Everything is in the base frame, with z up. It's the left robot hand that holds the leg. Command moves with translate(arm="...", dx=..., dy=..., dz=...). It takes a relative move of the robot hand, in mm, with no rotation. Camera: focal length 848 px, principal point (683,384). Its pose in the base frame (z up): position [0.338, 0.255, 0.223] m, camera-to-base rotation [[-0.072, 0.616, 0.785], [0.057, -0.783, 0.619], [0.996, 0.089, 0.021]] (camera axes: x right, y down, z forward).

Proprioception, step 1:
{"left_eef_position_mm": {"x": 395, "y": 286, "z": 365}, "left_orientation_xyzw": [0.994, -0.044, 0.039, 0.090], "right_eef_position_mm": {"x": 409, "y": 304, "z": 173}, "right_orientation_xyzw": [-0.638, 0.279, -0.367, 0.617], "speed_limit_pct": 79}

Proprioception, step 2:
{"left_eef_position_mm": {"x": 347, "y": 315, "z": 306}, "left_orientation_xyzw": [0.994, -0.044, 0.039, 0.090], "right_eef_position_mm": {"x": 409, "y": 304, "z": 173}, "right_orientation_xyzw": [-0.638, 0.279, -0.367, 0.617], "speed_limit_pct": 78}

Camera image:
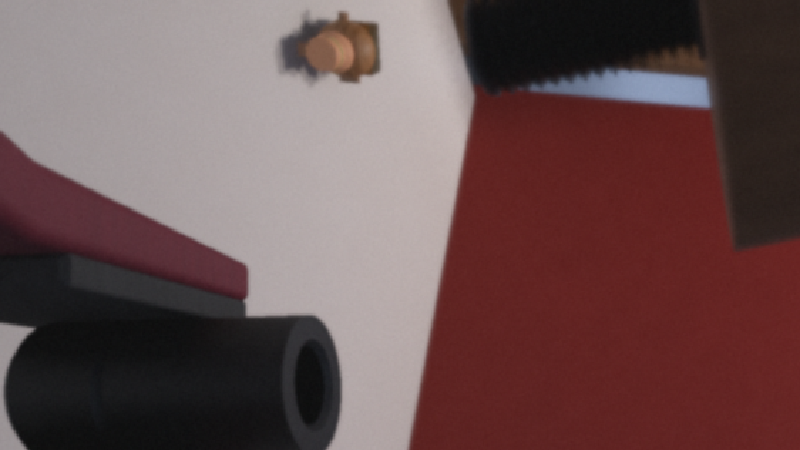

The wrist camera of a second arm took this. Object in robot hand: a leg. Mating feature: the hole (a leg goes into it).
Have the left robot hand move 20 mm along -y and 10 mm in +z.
translate(arm="left", dx=0, dy=-20, dz=10)
